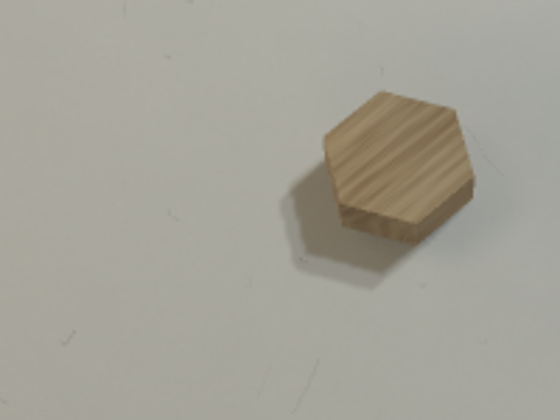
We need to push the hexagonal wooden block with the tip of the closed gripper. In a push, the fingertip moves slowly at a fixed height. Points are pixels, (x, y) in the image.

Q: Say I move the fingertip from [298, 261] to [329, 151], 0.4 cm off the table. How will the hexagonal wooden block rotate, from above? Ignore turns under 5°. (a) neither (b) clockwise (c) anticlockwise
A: b
